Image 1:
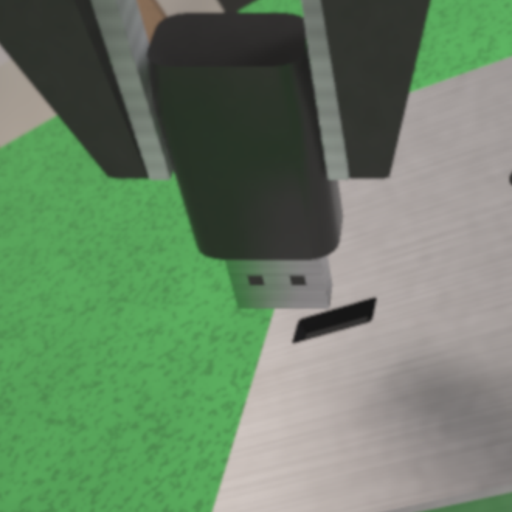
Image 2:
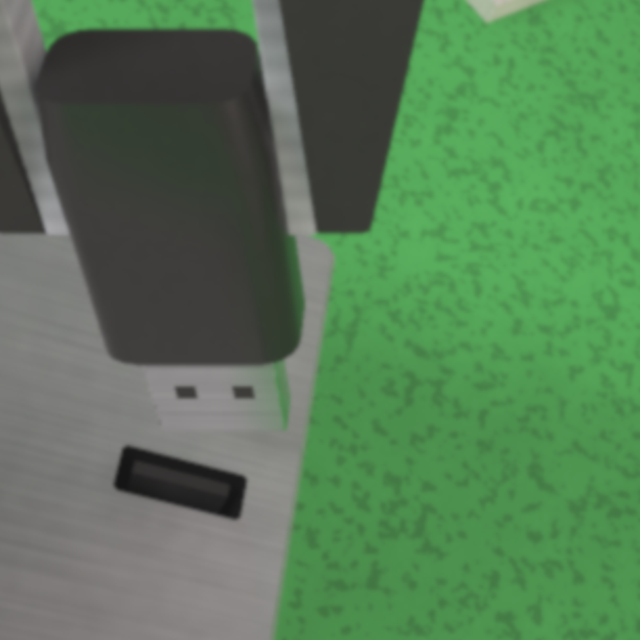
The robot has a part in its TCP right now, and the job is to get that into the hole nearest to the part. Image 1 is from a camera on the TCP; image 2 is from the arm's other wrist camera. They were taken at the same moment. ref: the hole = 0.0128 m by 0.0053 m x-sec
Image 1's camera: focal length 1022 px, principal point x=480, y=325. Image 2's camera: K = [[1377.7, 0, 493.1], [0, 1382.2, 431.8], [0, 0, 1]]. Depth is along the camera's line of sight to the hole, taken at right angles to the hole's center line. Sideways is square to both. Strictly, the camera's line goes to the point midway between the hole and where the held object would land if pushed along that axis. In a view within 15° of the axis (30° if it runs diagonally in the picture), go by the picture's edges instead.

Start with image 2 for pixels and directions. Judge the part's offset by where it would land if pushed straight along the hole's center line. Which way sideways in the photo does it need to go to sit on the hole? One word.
left

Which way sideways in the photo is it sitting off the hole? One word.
right

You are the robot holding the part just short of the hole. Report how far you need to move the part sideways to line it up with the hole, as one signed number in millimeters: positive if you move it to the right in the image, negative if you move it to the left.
-1 mm

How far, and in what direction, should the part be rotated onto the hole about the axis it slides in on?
2 degrees clockwise

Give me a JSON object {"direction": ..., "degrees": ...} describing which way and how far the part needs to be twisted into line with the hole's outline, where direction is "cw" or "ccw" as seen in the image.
{"direction": "cw", "degrees": 2}

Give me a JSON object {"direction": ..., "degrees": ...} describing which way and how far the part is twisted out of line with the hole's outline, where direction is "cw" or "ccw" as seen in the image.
{"direction": "ccw", "degrees": 2}

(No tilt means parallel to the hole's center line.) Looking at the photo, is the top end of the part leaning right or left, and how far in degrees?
Left, 24°

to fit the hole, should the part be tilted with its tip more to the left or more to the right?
left

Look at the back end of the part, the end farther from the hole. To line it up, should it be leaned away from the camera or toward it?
Toward it

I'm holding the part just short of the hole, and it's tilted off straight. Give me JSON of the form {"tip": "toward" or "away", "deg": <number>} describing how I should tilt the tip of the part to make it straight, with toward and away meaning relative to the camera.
{"tip": "away", "deg": 2}

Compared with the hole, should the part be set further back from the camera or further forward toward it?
Further forward
